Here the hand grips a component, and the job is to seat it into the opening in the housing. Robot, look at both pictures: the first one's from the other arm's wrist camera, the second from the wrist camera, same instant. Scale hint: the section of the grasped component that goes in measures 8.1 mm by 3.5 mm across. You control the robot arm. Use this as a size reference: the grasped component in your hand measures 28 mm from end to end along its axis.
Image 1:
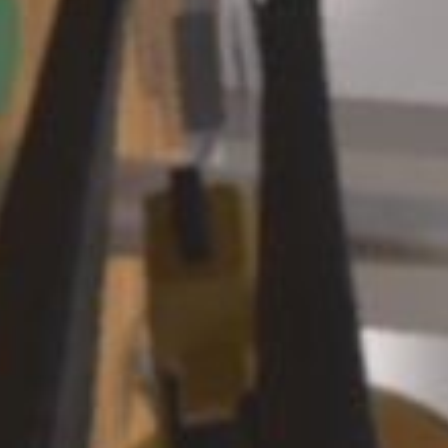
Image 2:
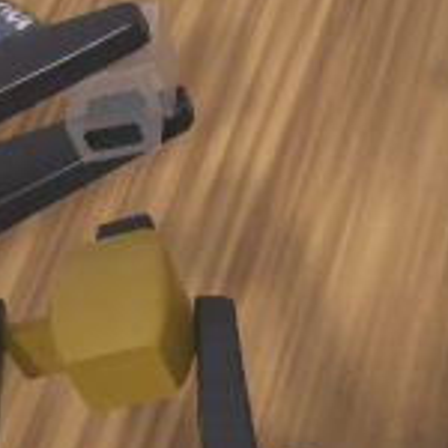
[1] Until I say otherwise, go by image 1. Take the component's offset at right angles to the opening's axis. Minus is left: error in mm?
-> -2.4 mm

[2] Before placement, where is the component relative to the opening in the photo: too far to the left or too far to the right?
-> It's too far to the left.

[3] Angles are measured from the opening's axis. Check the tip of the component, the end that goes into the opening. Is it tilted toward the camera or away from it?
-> Toward the camera

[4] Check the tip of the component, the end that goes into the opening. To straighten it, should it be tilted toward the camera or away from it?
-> Away from it

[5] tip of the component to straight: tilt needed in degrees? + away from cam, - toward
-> +5°

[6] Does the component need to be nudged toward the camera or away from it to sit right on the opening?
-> Toward it

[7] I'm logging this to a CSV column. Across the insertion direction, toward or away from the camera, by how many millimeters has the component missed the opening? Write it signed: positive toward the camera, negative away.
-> -2.3

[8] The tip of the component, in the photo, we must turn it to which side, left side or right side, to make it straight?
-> right
